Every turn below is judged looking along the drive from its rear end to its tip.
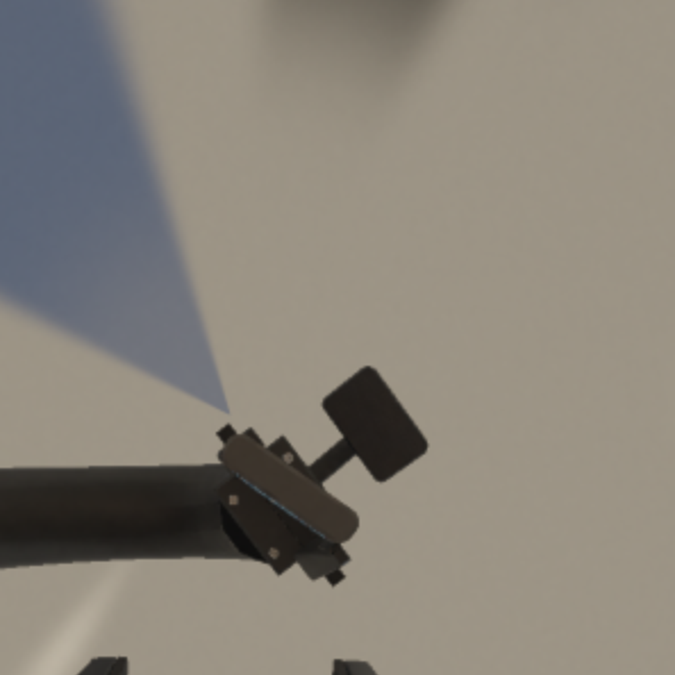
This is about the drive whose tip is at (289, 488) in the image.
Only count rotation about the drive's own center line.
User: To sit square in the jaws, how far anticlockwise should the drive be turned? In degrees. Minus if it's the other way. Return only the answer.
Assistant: 17
